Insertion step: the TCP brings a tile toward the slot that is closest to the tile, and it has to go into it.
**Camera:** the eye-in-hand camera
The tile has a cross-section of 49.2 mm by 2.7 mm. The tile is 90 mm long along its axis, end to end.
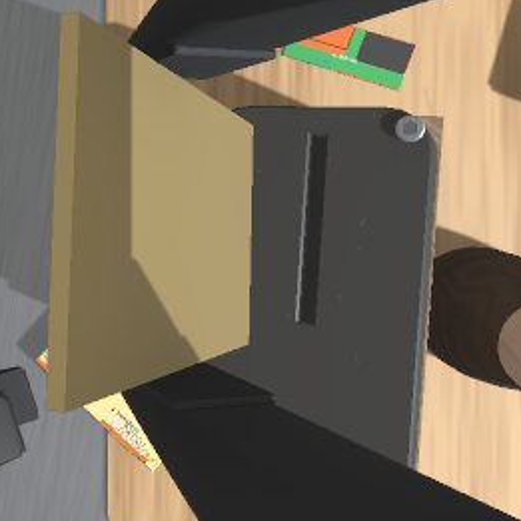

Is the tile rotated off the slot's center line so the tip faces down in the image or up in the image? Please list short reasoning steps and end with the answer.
Tip at (245, 233)
50 mm back along its center line: (171, 223)
If it were straight, that would be at (170, 250)
The difference has a component of 26.8 px up in the image
At about 5.91 px/mm, that's 26.8 / 5.91 = 4.5 mm
Its back end leans asin(4.5 / 50) = 5° that way, so its tip points down in the image
Final answer: down

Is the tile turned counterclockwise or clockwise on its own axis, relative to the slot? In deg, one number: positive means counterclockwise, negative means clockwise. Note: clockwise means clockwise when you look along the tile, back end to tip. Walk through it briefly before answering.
Across its tip, its midline runs from (242, 343) to (247, 125)
Matched to the slot, that would run from (235, 342) to (254, 125)
So it's rolled about 4° counterclockwise
Final answer: 4

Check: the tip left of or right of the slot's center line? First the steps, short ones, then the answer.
Tip at (245, 233), slot at (311, 228)
Gap along the axis ≈ 40.8 mm
Pushed straight in, it lands at (282, 225)
Its miss has a component of 28.8 px left
Scale that way ≈ 3.87 px/mm
Offset = 28.8 / 3.87 = 7.4 mm
Final answer: left
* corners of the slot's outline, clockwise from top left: (310, 134), (325, 134), (313, 323), (297, 321)
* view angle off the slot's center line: 10 degrees
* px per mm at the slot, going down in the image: 3.7
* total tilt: 5 degrees
